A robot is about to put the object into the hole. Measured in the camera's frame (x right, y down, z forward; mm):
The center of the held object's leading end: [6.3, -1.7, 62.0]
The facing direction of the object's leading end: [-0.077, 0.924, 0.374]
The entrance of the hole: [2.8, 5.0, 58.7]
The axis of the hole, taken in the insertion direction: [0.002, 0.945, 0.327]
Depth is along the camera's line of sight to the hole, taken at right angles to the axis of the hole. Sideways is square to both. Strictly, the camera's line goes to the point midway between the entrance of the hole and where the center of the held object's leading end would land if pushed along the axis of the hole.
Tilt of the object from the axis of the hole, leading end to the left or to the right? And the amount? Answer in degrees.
5° left

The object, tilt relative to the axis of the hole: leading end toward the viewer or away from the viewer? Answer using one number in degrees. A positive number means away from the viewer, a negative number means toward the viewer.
3

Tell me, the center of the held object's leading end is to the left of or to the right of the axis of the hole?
right

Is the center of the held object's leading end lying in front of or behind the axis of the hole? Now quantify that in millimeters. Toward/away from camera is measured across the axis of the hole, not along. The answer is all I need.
5.6 mm behind
